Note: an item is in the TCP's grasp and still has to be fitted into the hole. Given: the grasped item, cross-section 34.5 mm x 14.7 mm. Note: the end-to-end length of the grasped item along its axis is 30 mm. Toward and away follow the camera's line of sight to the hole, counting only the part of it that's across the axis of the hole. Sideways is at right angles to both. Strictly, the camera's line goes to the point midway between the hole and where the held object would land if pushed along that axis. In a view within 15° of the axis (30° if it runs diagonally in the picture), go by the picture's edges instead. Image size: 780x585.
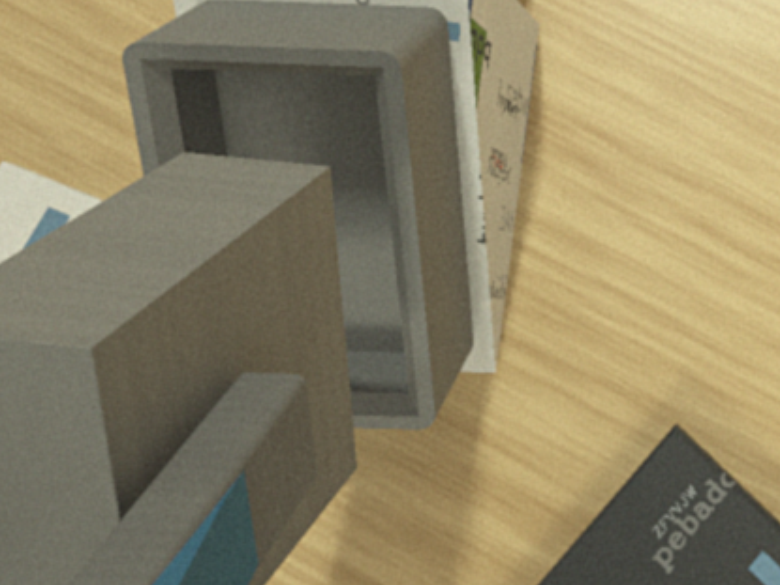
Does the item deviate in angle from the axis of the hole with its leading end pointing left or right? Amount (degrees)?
Right, 6 degrees
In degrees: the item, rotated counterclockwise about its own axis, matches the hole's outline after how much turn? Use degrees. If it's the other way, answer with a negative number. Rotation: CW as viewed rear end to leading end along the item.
1
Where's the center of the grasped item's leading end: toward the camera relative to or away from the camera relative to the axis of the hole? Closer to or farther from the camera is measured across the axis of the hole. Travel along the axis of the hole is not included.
Toward
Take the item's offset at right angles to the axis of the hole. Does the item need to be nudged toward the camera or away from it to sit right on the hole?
Away from it
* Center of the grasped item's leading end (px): [274, 316]
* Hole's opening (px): [288, 248]
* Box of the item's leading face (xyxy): [183, 152, 357, 467]
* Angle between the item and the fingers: 7 degrees
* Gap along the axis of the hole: 14.0 mm
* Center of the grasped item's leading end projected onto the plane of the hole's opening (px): [336, 241]
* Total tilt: 7 degrees
